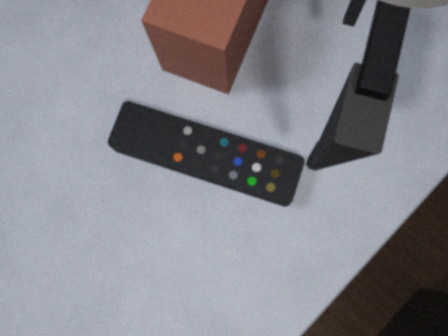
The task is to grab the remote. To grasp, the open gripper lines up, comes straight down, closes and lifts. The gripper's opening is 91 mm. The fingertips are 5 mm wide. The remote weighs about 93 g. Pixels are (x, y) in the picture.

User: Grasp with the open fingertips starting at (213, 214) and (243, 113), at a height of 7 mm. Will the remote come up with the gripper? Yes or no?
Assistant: Yes
